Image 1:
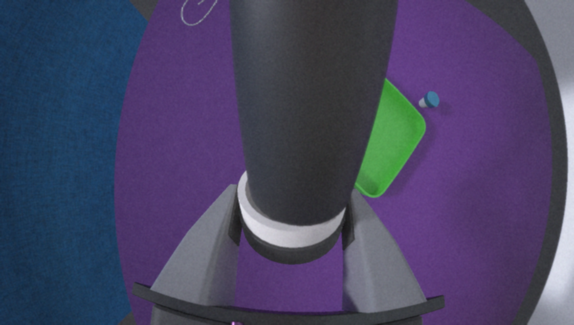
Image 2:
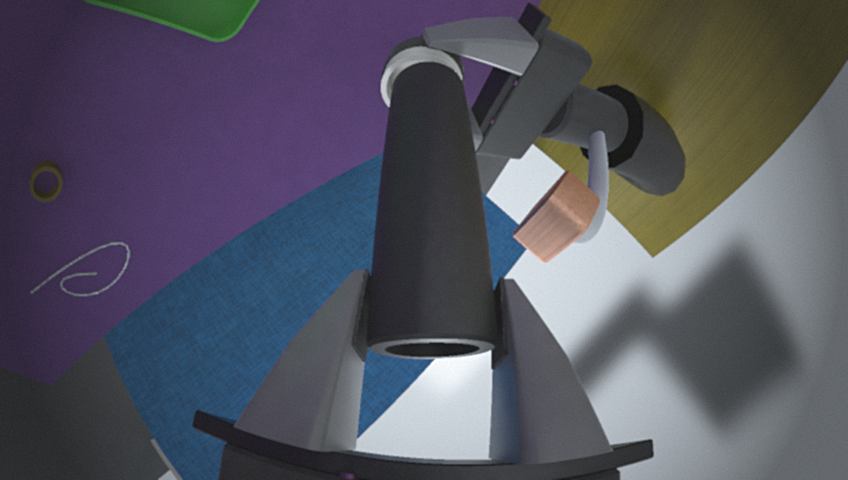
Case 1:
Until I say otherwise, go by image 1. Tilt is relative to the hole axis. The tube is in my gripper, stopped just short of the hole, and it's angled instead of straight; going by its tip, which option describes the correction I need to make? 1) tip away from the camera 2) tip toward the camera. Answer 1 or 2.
2
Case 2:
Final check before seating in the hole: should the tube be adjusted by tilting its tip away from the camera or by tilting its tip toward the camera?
It should be adjusted by tilting its tip 4° toward the camera.
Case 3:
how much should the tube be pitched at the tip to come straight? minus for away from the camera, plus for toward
+4°
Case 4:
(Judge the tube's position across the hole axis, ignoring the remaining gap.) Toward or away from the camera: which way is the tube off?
Toward the camera
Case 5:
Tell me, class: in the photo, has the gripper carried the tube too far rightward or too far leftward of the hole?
It has carried it too far rightward.
